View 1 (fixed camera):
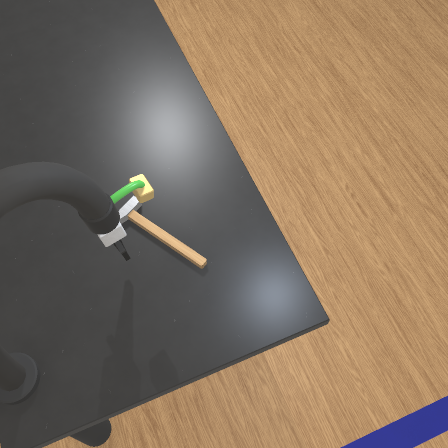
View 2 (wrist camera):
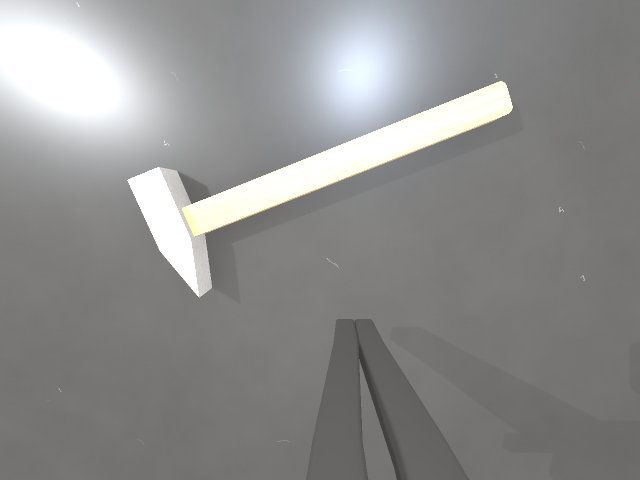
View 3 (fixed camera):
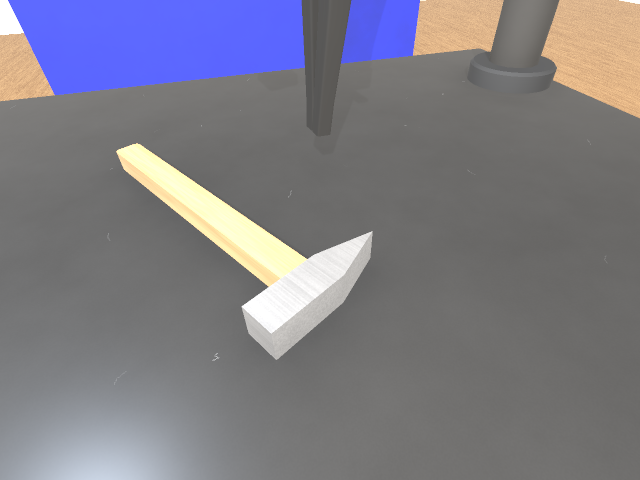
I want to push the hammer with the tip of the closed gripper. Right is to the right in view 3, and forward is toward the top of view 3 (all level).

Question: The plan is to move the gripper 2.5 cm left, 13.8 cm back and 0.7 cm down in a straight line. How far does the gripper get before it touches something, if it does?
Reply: All the way
